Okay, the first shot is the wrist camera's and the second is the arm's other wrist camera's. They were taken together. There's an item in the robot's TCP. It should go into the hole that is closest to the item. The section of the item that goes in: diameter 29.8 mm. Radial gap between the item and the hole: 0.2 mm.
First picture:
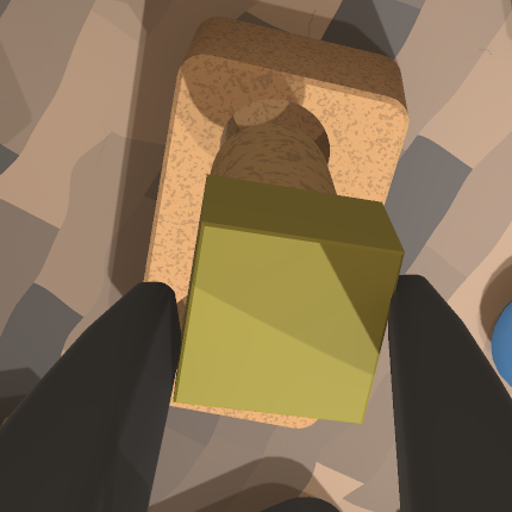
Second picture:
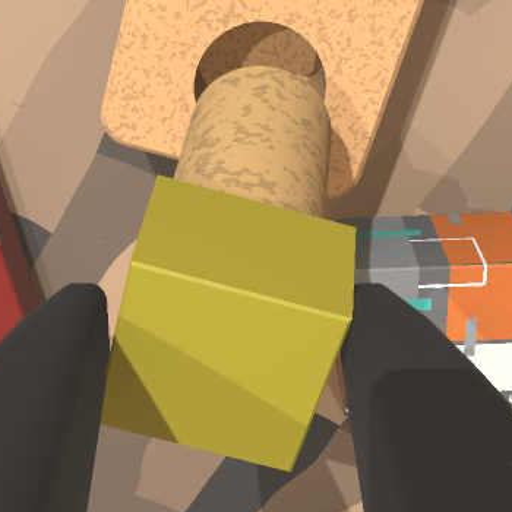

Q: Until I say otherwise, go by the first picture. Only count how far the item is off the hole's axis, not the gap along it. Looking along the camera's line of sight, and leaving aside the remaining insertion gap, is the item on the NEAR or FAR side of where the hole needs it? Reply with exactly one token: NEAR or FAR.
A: NEAR

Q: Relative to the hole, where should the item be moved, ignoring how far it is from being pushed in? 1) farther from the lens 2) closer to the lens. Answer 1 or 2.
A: 1

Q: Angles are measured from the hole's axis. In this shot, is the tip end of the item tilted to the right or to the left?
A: It's tilted to the left.

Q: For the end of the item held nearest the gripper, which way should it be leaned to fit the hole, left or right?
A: left

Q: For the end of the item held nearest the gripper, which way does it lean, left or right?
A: right

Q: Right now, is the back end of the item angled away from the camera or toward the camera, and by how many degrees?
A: Toward the camera, 10 degrees
